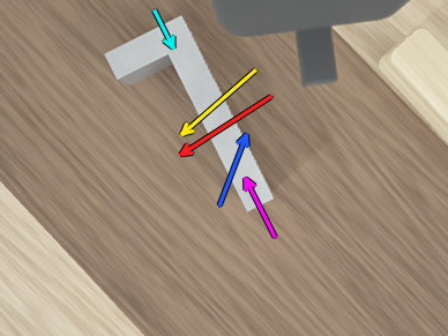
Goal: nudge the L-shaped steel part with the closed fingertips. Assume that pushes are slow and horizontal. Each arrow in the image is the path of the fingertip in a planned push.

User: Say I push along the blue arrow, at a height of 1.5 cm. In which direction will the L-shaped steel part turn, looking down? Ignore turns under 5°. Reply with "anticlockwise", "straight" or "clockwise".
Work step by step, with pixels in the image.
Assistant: The push goes from (219, 204) to (246, 135).
In the image, it goes mostly up.
The center of mass is at (200, 101).
The push's line passes right of the center of mass.
Pushing up, right of the center of mass, turns it counterclockwise.
Answer: anticlockwise
